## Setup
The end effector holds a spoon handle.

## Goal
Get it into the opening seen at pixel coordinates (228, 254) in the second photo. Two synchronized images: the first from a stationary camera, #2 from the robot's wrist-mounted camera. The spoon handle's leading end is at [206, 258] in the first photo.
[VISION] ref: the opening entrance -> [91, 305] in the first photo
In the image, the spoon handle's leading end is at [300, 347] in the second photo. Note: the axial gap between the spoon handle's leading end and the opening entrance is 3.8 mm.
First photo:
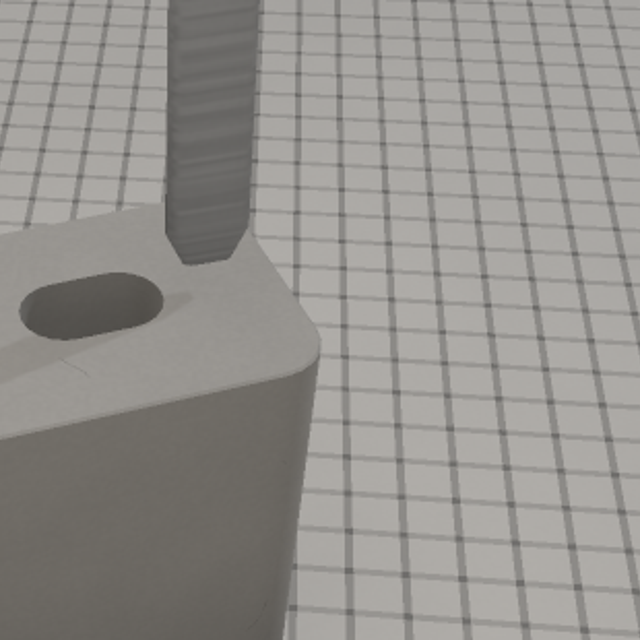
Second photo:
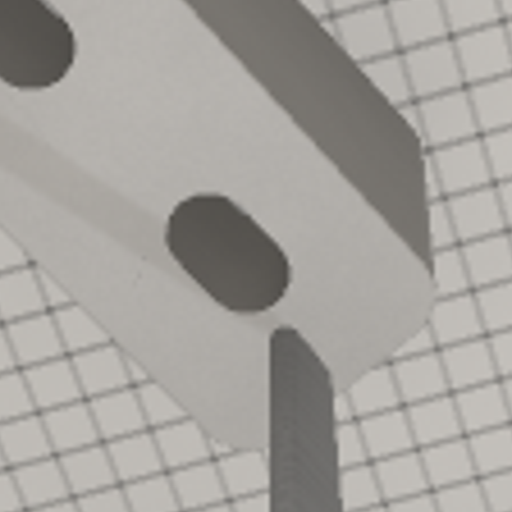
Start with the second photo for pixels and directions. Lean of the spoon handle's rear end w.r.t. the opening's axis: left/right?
Right

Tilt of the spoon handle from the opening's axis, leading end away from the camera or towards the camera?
Away

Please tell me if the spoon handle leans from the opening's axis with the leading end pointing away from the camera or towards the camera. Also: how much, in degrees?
Away, 3 degrees

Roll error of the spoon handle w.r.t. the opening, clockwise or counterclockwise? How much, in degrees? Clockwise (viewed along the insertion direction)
Clockwise, 4 degrees

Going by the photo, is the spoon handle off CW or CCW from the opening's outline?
It's off 4° CW.

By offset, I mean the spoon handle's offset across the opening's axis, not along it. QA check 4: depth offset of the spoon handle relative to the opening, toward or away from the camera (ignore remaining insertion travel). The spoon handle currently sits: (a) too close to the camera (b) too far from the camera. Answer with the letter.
b

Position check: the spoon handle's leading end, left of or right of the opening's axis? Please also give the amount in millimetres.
Right, 10.3 mm
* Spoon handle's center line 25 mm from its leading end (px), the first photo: [212, 59]
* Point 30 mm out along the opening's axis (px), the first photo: [94, 76]
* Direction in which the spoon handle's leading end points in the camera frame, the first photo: [0.05, 0.76, 0.65]
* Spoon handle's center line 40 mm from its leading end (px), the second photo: [306, 488]
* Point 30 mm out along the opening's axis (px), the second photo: [207, 353]
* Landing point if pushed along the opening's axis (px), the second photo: [301, 335]
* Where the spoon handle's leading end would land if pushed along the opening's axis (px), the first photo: [204, 284]

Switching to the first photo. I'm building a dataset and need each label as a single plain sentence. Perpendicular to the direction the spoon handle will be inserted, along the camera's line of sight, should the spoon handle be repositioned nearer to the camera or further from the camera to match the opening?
It should be repositioned nearer to the camera.

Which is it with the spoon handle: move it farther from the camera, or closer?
Move it closer to the camera, 4.7 mm.

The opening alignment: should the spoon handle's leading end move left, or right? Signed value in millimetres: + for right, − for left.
-13.1

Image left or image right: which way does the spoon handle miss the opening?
Image right
